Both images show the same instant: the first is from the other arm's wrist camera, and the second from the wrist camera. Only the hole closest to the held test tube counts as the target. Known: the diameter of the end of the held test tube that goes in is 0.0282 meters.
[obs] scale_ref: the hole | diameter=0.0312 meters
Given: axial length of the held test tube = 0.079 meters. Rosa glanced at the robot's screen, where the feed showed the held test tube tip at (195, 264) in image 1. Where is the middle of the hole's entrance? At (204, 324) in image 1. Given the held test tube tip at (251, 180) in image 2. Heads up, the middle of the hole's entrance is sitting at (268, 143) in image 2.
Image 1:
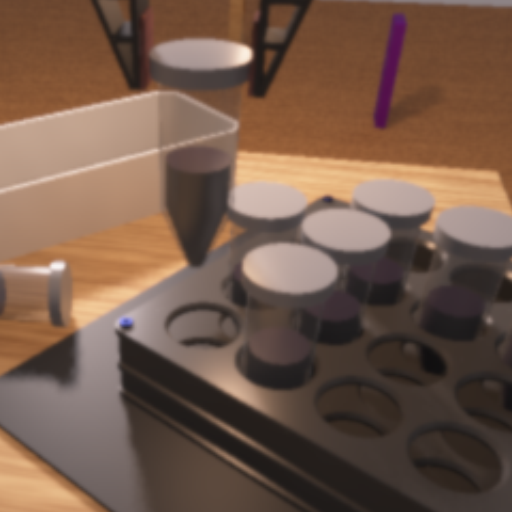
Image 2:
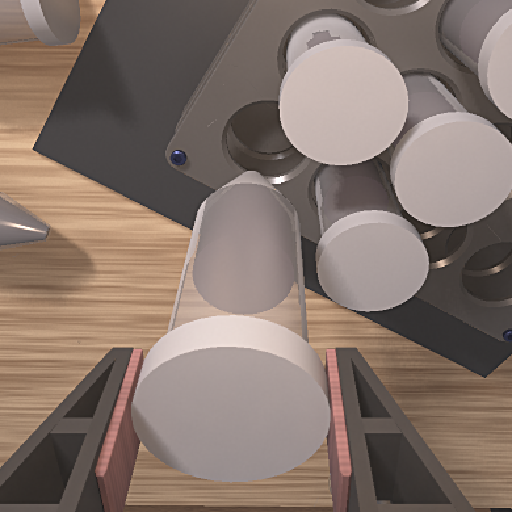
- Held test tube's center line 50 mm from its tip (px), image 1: (198, 142)
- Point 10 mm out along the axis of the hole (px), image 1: (205, 305)
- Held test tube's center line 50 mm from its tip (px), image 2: (241, 294)
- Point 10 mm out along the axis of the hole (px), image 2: (267, 156)
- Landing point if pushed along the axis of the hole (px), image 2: (255, 140)
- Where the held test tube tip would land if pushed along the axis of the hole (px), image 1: (193, 321)
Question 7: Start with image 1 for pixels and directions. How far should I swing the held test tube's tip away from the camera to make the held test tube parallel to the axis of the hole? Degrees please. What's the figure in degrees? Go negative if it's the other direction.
0
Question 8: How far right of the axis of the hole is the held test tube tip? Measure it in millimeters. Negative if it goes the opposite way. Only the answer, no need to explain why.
-4.7
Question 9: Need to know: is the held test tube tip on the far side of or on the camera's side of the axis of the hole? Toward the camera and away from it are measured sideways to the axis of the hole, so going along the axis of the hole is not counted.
Far side
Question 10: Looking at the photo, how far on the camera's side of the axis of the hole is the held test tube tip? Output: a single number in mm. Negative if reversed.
-1.9
